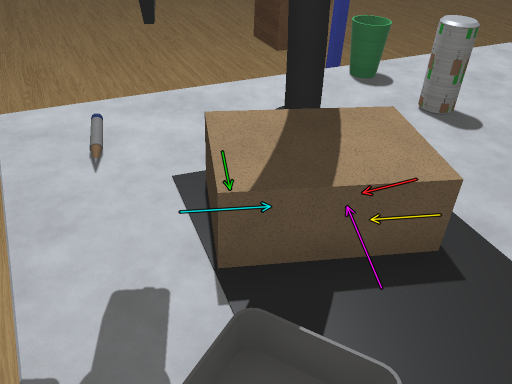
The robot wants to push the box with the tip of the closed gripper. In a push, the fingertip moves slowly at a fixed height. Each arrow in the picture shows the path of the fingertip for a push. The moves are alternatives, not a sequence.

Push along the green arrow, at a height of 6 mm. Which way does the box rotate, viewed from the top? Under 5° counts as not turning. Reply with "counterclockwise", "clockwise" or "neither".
counterclockwise

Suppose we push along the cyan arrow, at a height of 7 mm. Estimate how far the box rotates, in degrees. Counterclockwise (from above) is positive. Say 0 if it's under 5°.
0

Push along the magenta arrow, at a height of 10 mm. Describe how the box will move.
It slides, and turns counterclockwise by about 20° (seen from above).
